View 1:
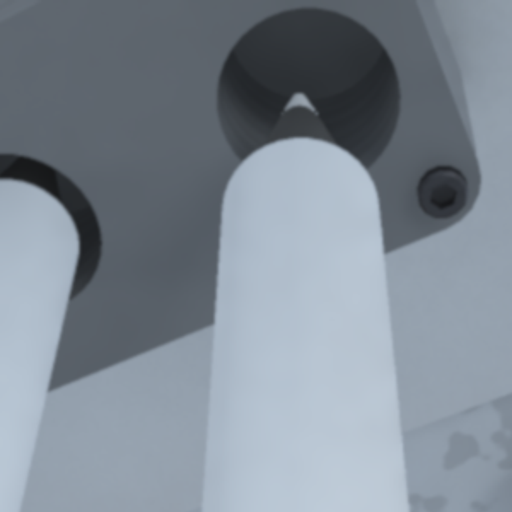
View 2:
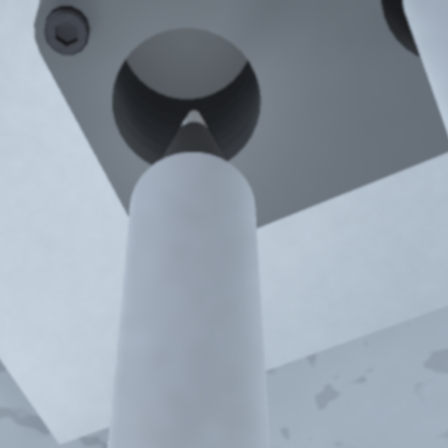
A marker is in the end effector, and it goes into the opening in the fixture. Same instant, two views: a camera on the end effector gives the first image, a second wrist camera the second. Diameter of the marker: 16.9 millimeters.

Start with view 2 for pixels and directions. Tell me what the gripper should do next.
It's lined up and straight, so slide it straight in.
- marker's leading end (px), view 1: (299,100)
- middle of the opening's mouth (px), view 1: (308,103)
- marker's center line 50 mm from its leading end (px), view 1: (302,320)
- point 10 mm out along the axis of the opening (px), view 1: (308,139)
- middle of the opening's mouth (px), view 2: (186,104)
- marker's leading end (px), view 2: (194,116)
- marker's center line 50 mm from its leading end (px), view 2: (191,299)
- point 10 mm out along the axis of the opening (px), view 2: (186,134)
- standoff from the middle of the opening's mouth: 1.7 mm
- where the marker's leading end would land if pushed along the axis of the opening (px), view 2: (194,111)
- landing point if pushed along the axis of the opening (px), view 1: (299,94)

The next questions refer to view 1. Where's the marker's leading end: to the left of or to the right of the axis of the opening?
left

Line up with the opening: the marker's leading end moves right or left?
right
